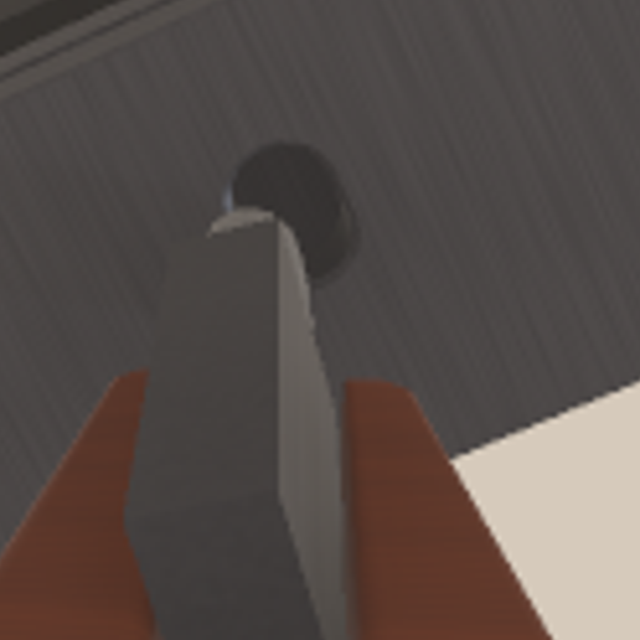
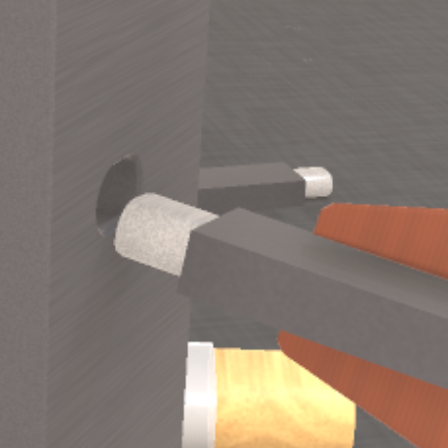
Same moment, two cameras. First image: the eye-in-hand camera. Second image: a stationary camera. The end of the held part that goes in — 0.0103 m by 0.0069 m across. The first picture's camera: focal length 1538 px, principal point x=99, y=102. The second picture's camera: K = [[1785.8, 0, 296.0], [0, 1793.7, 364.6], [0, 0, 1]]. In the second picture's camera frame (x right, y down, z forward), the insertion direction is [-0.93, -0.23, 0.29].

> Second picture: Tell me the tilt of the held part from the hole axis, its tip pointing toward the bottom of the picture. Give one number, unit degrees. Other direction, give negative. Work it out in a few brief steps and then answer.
Tip at x=133, y=222
30 mm back along its center line: x=373, y=306
If it were straight, that would be at x=378, y=278
The difference has a component of 28.6 px toward the bottom of the picture
At about 9.02 px/mm, that's 28.6 / 9.02 = 3.2 mm
Its rear end leans asin(3.2 / 30) = 6° that way, so its tip points toward the top of the picture
Answer: -6
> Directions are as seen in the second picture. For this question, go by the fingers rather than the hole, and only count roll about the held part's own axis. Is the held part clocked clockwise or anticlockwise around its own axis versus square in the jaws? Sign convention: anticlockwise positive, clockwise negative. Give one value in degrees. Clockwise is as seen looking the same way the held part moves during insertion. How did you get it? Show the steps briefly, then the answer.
Across its tip, its midline runs from x=127, y=249 to x=139, y=196
Square in the fingers, that would run from x=124, y=249 to x=142, y=195
So it's rolled about 17° anticlockwise
Answer: 17
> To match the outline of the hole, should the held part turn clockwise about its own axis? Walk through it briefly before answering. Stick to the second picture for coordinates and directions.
Across its tip, its midline runs from x=127, y=249 to x=139, y=196
Matched to the hole, that would run from x=129, y=248 to x=138, y=197
So it's rolled about 8° clockwise
Answer: No
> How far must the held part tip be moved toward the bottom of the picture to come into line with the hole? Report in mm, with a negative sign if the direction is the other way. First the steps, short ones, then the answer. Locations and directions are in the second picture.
Tip at x=133, y=222, hole at x=120, y=195
Gap along the axis ≈ 0.8 mm
Pushed straight in, it lands at x=127, y=221
Its miss has a component of 24.1 px toward the bottom of the picture
Scale that way ≈ 8.76 px/mm
Offset = 24.1 / 8.76 = 2.8 mm
Answer: -2.8
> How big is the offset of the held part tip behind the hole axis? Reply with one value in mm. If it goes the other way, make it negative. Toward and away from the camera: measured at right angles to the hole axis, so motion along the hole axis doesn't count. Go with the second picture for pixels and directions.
3.8
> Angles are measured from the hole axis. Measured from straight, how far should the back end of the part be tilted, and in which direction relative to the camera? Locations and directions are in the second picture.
3°, toward the camera
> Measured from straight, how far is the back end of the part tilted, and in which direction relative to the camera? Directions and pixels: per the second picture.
3°, away from the camera
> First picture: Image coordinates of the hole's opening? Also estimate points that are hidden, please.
x=292, y=217
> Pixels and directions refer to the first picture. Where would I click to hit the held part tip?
x=256, y=270
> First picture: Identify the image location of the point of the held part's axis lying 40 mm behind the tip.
x=243, y=603
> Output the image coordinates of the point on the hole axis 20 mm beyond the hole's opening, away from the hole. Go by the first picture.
x=329, y=325
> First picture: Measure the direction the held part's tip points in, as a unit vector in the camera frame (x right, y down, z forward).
[0.11, -0.30, 0.95]
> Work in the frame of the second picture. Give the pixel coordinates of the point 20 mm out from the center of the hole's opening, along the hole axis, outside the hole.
x=283, y=231
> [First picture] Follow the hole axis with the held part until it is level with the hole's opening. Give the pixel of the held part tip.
x=255, y=267
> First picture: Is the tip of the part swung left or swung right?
It's swung right.
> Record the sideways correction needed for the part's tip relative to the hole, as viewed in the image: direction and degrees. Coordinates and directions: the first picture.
Left, 7°
